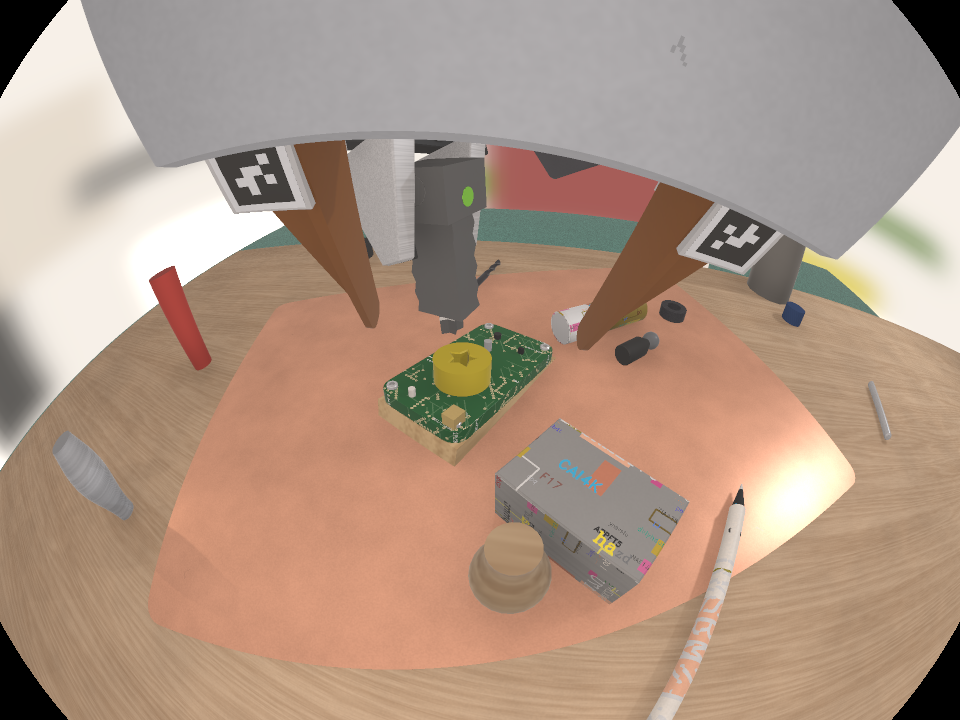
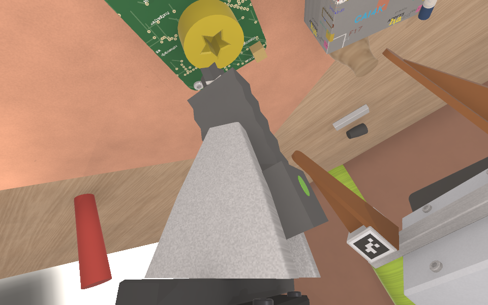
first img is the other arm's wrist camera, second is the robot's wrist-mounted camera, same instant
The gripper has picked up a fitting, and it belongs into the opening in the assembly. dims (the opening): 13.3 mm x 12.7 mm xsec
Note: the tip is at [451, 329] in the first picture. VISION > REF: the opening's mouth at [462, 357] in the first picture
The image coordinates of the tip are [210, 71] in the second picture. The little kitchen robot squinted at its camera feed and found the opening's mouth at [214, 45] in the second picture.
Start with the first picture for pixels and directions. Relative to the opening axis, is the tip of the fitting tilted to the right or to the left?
right
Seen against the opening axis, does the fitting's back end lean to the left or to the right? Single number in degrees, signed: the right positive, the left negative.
-4.9
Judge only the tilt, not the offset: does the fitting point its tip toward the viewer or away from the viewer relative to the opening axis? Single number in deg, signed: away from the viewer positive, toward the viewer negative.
5.4
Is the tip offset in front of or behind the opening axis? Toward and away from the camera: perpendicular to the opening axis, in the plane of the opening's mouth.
behind
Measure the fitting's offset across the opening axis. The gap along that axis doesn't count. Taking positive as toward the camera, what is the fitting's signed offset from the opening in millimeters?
-4.2 mm
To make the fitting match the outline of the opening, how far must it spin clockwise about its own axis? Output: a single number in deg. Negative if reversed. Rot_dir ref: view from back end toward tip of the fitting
8.0
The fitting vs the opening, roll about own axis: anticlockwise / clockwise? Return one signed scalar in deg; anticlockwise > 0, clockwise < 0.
8.0
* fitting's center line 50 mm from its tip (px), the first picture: [439, 223]
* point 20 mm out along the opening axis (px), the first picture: [462, 319]
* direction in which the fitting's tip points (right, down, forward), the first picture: [0.05, 0.78, 0.63]
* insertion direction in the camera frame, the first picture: [-0.03, 0.84, 0.55]
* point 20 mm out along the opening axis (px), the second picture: [228, 75]
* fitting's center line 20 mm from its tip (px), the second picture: [226, 108]
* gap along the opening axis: 12.9 mm
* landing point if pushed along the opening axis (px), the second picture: [202, 52]
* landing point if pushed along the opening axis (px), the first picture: [451, 352]
